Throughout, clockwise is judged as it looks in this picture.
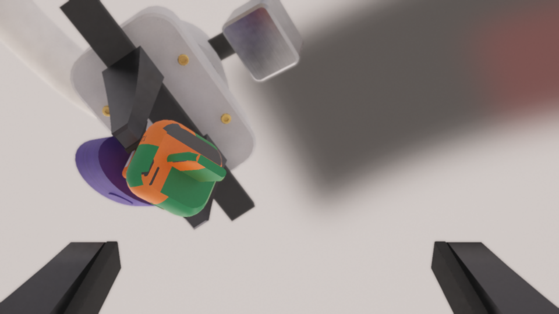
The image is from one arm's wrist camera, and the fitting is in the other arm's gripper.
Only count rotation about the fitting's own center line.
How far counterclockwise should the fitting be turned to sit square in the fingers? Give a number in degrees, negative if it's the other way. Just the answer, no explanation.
-19.9
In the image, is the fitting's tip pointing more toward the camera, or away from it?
toward
